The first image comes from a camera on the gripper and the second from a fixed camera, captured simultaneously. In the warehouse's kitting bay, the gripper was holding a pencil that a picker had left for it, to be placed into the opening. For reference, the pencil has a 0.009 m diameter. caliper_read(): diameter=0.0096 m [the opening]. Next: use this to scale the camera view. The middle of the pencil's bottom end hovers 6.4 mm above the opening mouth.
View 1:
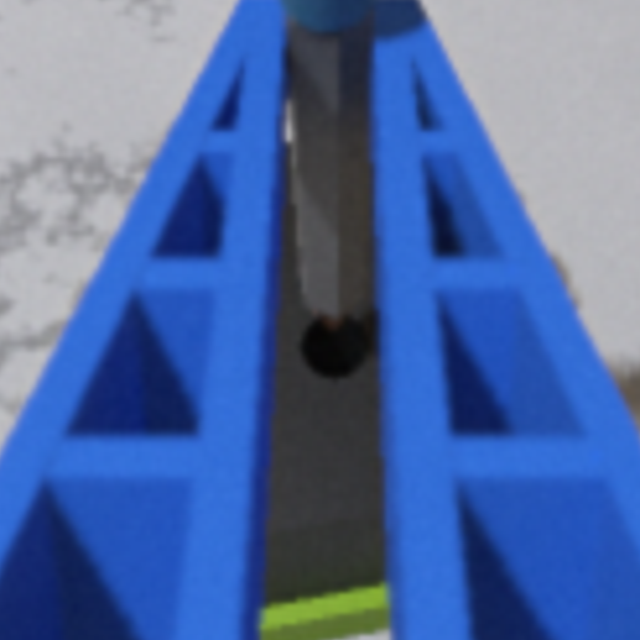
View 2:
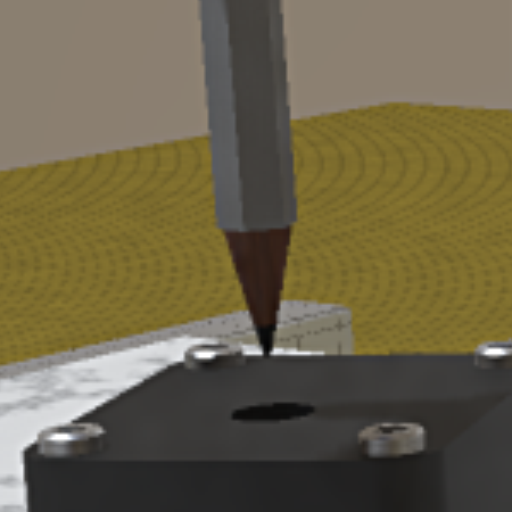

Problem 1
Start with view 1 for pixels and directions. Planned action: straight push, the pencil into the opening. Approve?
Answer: Yes. It's lined up and straight, so guide it straight in.
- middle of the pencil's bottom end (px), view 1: (333, 328)
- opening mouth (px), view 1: (334, 345)
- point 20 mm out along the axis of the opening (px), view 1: (334, 289)
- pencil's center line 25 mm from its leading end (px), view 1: (332, 252)
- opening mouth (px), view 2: (272, 412)
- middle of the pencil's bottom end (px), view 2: (267, 355)
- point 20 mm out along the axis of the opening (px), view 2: (259, 235)
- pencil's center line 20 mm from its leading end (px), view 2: (253, 178)
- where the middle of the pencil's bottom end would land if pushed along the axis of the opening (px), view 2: (271, 412)
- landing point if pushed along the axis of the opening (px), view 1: (333, 345)
